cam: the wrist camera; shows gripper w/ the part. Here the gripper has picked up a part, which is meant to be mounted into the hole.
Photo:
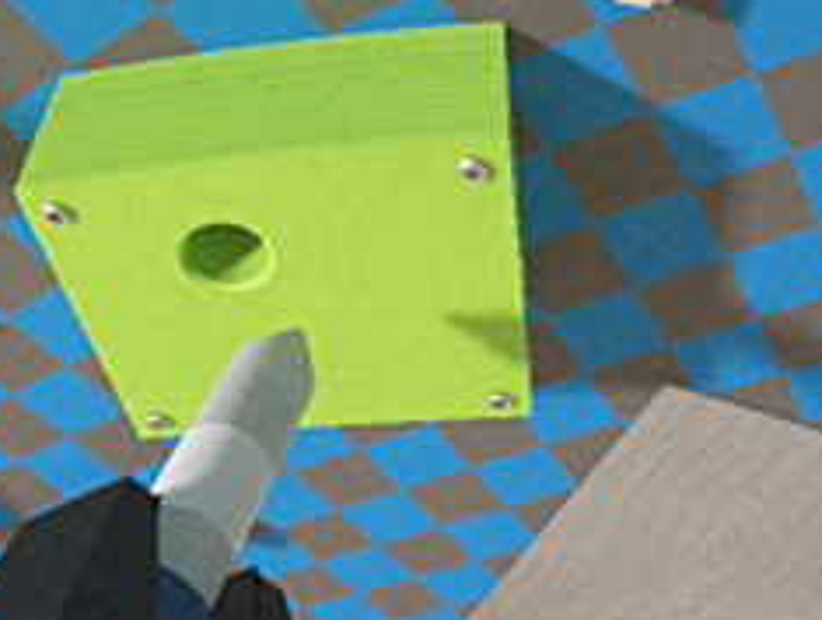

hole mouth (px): [225, 258]
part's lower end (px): [296, 335]
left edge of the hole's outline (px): [183, 252]
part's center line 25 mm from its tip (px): [243, 430]
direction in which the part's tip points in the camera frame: [0.21, -0.68, 0.71]
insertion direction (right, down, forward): [0.04, -0.87, 0.49]
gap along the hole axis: 17.2 mm
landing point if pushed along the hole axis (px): [306, 257]
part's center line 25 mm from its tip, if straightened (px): [279, 470]
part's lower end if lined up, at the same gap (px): [210, 336]
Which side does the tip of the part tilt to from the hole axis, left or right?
right
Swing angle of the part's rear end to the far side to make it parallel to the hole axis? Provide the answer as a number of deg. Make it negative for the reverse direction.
14
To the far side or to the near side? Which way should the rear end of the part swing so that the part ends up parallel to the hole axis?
far side
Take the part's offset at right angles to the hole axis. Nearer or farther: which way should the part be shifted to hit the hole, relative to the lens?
Farther
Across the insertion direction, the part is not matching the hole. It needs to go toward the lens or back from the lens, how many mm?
Back from the lens, 3.0 mm.
